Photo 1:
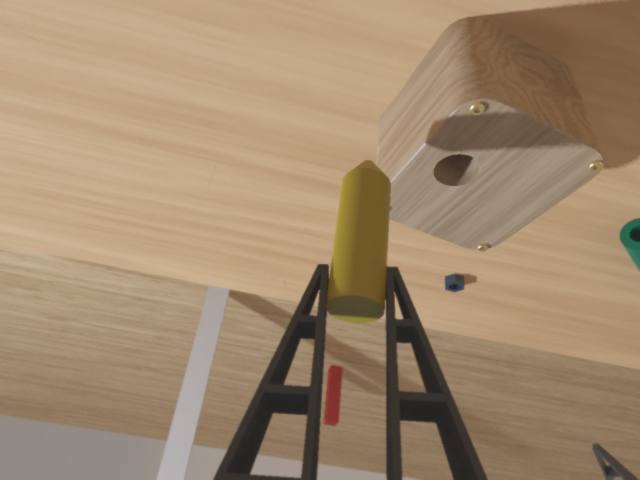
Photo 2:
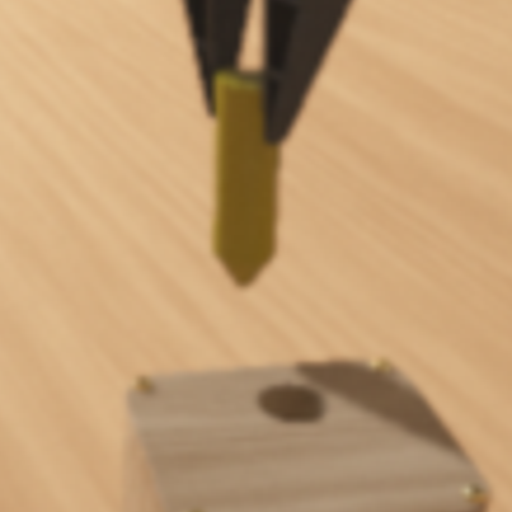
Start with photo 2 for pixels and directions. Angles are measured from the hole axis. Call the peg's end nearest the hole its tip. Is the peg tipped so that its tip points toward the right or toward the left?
Its tip points toward the right.

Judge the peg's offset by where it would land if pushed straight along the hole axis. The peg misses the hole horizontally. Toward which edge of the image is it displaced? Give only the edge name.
left

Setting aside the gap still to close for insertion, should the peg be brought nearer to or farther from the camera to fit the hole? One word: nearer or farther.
nearer

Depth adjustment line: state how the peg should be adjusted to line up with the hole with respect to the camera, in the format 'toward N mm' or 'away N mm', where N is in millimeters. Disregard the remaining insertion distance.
toward 33.4 mm
